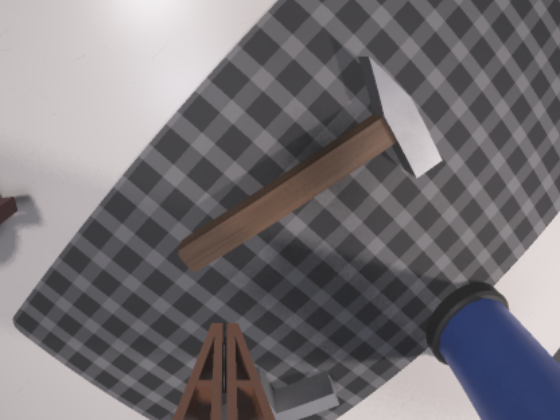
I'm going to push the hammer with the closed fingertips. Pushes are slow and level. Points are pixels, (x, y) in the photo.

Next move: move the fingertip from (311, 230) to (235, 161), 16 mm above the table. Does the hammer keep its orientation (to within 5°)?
No.
